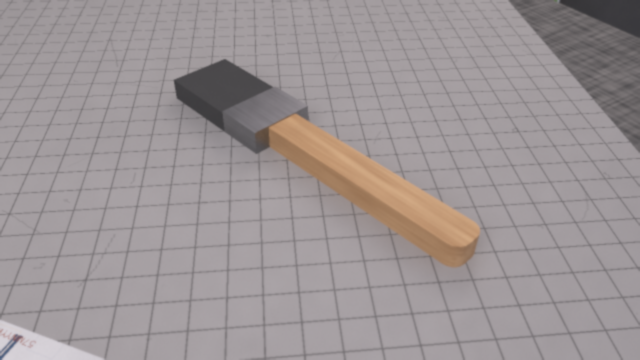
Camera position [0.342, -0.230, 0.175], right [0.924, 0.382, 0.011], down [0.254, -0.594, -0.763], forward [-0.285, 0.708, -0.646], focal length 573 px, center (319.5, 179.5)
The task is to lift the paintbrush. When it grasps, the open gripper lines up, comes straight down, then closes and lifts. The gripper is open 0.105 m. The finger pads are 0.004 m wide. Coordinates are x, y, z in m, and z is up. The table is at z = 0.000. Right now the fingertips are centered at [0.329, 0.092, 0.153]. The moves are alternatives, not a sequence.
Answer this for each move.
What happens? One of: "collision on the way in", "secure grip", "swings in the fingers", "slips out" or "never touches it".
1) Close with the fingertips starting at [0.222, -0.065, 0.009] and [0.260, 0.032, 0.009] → secure grip
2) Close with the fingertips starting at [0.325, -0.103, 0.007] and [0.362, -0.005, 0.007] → slips out
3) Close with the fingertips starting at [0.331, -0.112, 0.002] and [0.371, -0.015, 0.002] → never touches it
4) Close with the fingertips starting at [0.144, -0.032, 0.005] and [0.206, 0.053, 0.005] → secure grip
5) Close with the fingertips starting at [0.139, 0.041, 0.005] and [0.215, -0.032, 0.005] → slips out
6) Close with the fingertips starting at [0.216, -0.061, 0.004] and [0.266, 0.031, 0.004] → secure grip
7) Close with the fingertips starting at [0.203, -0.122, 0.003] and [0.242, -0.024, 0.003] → collision on the way in
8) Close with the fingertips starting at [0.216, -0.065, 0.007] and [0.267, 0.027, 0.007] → secure grip
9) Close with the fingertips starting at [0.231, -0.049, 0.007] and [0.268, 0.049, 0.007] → secure grip
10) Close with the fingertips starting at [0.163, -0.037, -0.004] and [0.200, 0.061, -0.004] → collision on the way in
